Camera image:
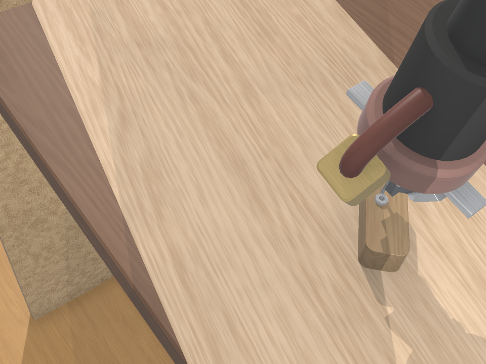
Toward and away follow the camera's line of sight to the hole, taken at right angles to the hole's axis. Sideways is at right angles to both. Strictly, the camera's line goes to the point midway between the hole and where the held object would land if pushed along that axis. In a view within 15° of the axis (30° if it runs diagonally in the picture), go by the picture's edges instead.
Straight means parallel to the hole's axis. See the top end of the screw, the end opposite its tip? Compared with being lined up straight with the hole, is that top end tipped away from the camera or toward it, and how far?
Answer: Toward the camera, 5 degrees.
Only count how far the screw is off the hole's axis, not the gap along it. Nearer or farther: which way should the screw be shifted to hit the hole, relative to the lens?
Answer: Nearer
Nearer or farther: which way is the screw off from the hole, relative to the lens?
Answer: Farther
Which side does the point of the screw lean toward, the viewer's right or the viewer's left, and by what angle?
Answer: The viewer's left, 6°
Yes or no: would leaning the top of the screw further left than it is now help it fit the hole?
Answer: yes
